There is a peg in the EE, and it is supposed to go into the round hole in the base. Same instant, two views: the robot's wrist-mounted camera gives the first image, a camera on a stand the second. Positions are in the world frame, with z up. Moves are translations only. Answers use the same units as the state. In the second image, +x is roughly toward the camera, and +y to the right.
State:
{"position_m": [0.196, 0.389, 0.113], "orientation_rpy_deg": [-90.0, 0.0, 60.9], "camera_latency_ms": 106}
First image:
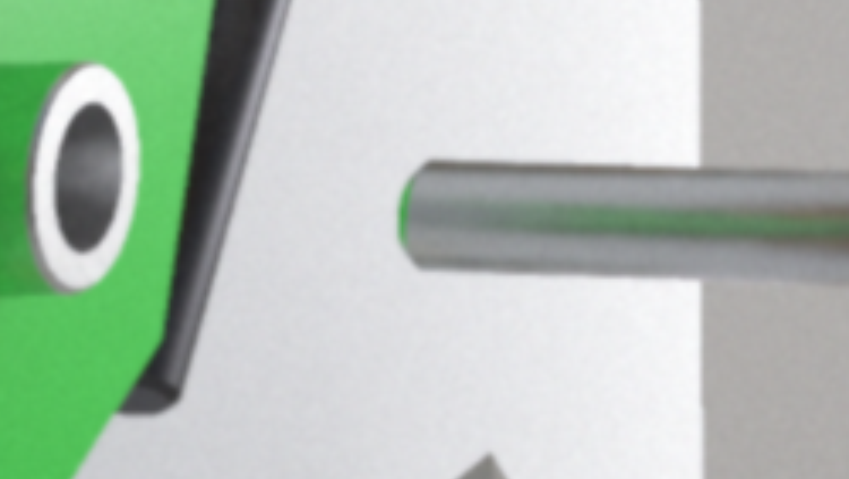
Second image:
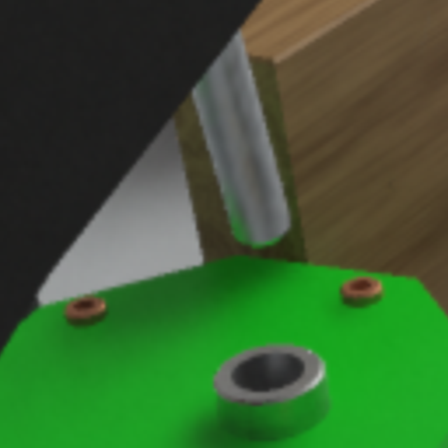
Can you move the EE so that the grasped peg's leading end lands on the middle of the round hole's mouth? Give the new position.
[0.194, 0.386, 0.094]
